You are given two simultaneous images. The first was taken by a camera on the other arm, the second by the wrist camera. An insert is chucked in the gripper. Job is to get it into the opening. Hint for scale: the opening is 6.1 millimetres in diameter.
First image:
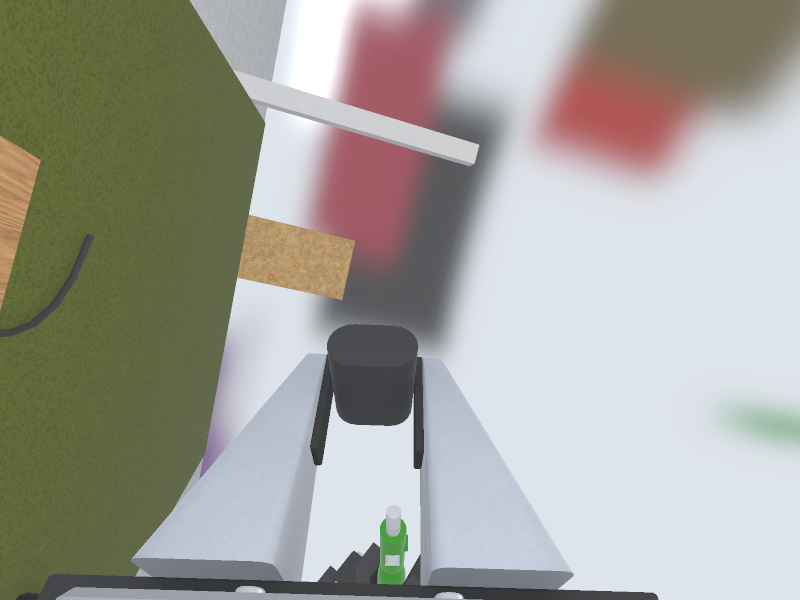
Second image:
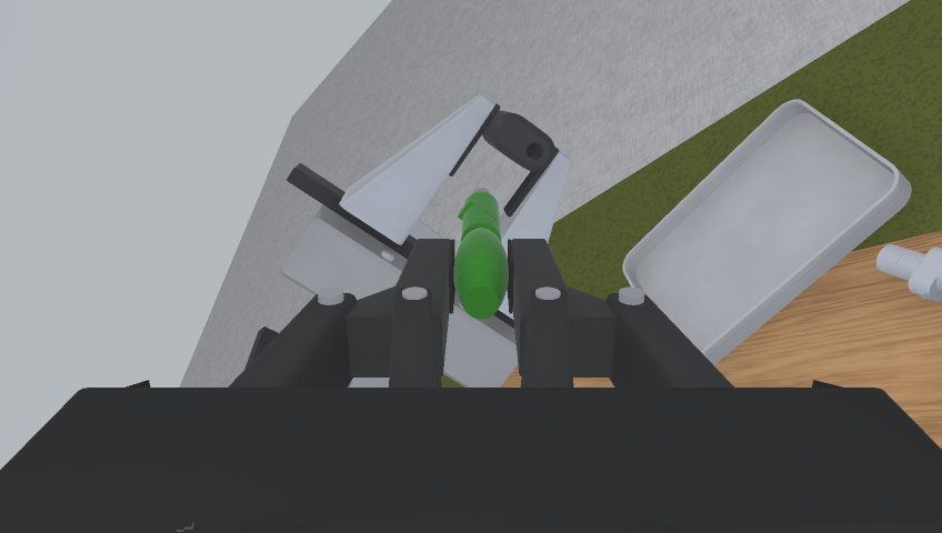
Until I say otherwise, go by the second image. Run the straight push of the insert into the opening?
No. Swing the insert's rear end 6 deg to the right and 8 deg toward the top of the picture, pivoting on its tip. Move the insert 0.0229 m to the right and 0.0102 m toward the top of the picture. Then guide it straight in.
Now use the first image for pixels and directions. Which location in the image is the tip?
(393, 511)
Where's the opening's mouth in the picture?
(360, 408)
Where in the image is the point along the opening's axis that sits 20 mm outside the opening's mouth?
(362, 435)
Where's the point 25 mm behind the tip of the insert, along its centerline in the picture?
(392, 543)
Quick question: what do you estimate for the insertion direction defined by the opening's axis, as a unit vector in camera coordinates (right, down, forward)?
[0.03, -0.68, -0.74]
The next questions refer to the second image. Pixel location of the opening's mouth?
(534, 151)
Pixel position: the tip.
(481, 195)
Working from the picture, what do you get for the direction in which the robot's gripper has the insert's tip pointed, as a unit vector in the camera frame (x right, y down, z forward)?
[0.00, -0.38, 0.92]
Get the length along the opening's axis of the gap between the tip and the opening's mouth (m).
0.0345 m
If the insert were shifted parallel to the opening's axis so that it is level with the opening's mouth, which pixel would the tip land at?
(470, 181)
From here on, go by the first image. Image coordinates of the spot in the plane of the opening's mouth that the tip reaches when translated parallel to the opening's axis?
(396, 474)
